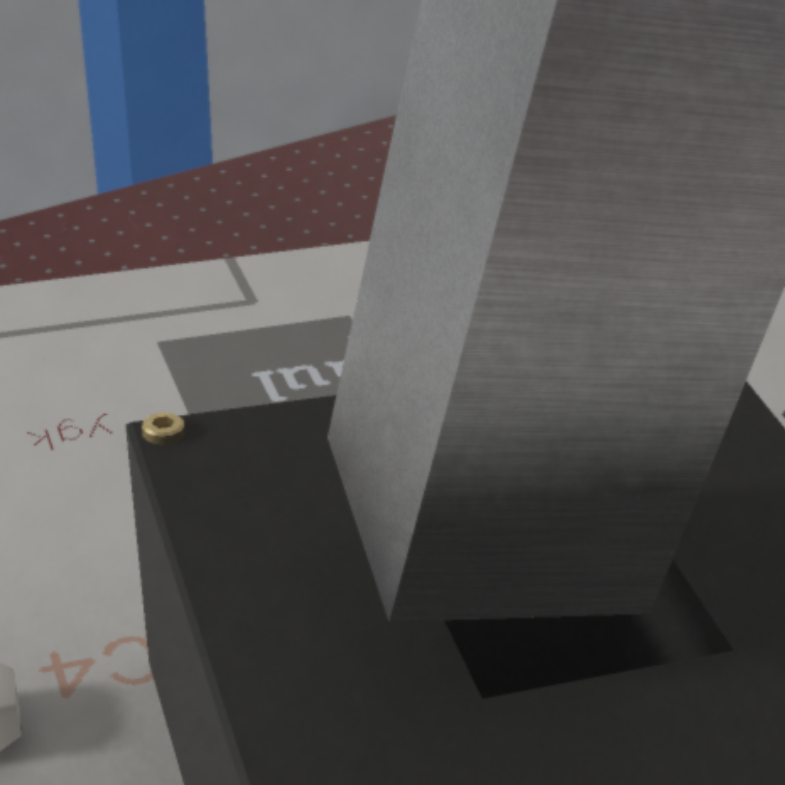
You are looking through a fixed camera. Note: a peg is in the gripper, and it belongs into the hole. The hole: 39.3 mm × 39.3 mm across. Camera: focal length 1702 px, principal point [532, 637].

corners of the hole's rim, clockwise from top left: [402, 534], [632, 497], [733, 650], [482, 698]
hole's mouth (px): [563, 590]
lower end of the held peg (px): [485, 523]

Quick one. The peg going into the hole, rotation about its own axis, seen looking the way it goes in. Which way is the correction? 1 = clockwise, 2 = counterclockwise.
2

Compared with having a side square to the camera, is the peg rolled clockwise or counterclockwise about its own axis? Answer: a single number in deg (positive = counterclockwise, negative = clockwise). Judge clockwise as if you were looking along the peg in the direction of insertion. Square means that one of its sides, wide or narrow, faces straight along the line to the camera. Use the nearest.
+27
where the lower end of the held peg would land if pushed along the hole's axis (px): [480, 598]
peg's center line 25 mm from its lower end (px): [527, 386]

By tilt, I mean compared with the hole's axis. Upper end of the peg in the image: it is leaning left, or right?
right

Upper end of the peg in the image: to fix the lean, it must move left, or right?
left

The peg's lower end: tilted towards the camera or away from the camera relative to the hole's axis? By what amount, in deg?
away, 2°
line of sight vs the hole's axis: 51°

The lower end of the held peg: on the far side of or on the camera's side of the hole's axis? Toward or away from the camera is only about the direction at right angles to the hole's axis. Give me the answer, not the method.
camera's side
